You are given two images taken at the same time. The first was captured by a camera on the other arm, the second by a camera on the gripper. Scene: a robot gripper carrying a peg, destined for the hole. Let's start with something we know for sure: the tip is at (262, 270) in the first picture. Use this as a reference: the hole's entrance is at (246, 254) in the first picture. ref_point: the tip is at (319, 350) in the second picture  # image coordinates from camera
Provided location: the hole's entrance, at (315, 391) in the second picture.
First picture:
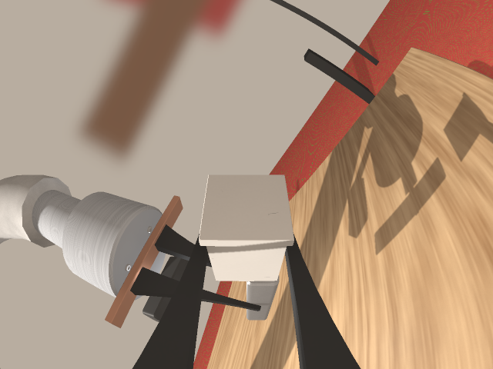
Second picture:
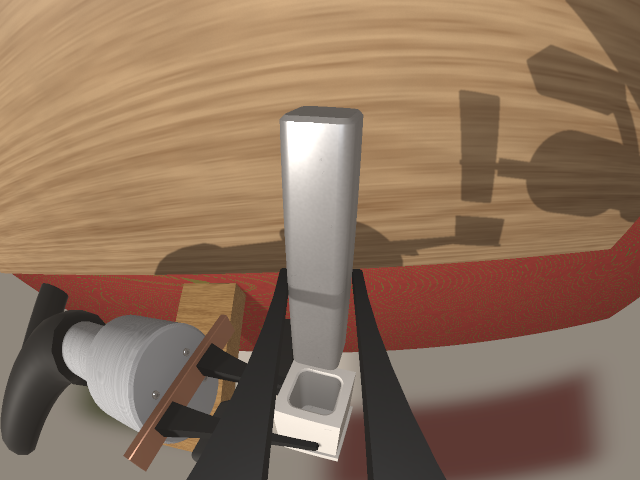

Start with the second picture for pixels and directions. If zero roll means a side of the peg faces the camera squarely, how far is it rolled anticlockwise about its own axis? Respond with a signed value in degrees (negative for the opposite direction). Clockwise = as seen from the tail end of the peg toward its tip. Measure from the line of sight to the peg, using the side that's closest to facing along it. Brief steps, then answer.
Across its tip, its midline runs from (301, 346) to (338, 354)
Square to the camera, that would run from (300, 350) to (339, 351)
So it's rolled about 15° clockwise
So: -15
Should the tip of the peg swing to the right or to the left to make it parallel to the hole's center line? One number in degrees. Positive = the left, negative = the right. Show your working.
Tip at (319, 350)
50 mm back along its center line: (321, 241)
If it were straight, that would be at (321, 241)
The difference has a component of 0.0 px to the right
At about 3.53 px/mm, that's 0.0 / 3.53 = 0.0 mm
Its tail end leans asin(0.0 / 50) = 0° that way
So: 0
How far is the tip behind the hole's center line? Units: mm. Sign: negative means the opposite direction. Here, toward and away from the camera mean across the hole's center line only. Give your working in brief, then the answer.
The second picture: tip at (319, 350), hole at (315, 391)
The first picture: tip at (262, 270), hole at (246, 254)
Let g be the gap along the axis, d the offset away from the second picture's camera, and s the offset to the right in the second picture
s ≈ 1.6 mm
In the second picture it looks 15.7 mm out along the axis: 0.5 g + 0.87 d - 0.01 s = 15.7
In the first picture it looks 8.7 mm across the axis (right is positive): 0.96 d + 0.28 s = 8.7
Solving: g = 16.5 mm, d = 8.6 mm
So: +8.6
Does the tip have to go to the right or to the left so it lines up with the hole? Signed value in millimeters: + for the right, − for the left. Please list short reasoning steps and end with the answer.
Tip at (319, 350), hole at (315, 391)
Gap along the axis ≈ 16.5 mm
Pushed straight in, it lands at (319, 373)
Its miss has a component of 3.8 px to the right
Scale that way ≈ 2.42 px/mm
Offset = 3.8 / 2.42 = 1.6 mm
So: -1.6
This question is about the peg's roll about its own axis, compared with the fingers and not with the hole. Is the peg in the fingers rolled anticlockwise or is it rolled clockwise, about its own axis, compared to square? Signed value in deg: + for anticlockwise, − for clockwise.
-15
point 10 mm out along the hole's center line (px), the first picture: (246, 263)
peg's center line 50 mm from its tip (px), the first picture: (258, 298)
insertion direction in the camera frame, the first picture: [0.00, -0.70, -0.71]
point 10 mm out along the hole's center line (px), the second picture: (315, 378)
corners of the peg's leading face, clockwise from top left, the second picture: (307, 332), (343, 340), (334, 370), (295, 361)
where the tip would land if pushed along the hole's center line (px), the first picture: (264, 256)
